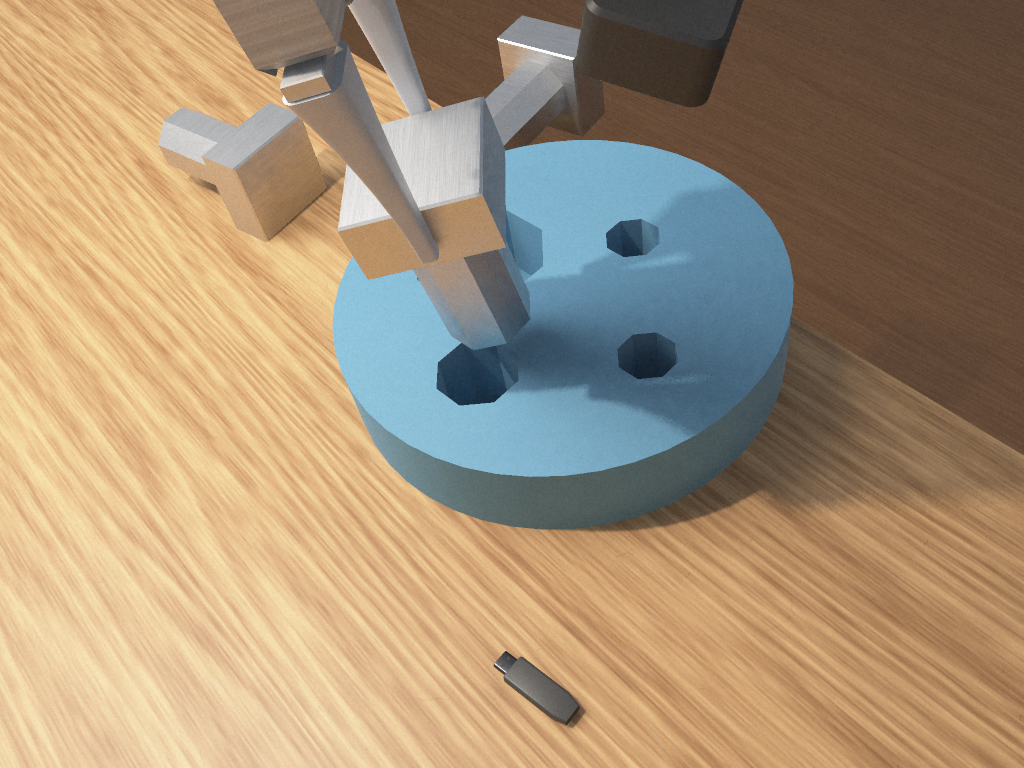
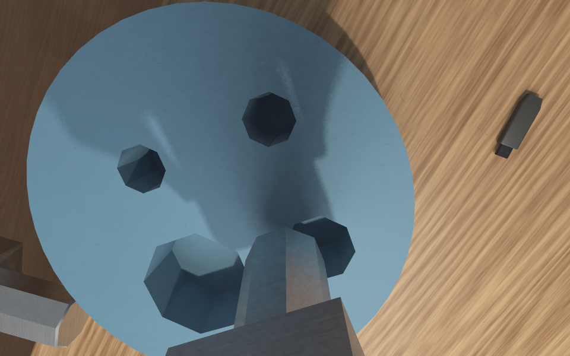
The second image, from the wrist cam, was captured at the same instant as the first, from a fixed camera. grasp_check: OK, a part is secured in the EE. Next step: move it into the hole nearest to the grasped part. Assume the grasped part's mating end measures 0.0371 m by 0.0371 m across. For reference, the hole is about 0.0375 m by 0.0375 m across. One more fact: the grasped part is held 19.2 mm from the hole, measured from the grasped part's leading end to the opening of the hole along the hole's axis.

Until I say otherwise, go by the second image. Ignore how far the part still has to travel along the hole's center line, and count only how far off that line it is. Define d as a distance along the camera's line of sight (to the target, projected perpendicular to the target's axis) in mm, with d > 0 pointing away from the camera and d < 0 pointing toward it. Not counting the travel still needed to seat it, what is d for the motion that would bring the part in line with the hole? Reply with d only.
2.2
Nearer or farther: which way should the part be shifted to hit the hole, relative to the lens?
Farther
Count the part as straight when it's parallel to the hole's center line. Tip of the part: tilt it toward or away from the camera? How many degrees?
Away, 8°
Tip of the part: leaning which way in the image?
Left
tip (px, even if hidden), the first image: (491, 316)
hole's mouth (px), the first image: (477, 371)
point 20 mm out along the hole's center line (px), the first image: (469, 342)
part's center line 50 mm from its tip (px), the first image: (452, 240)
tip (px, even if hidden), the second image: (284, 259)
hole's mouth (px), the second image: (319, 249)
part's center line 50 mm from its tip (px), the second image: (284, 341)
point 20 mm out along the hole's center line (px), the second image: (319, 267)
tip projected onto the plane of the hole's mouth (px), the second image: (288, 242)
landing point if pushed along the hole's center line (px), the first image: (497, 344)
